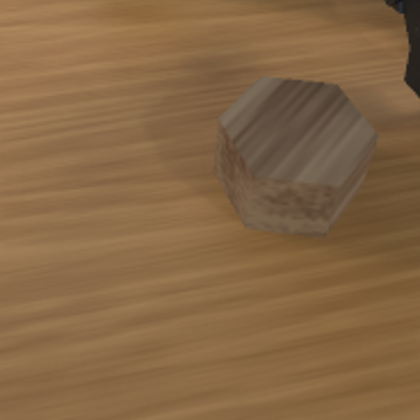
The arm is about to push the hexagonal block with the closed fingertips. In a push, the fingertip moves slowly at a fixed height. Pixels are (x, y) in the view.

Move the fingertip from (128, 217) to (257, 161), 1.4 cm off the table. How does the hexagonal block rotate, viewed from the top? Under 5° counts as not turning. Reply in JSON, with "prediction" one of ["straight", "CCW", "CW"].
{"prediction": "straight"}
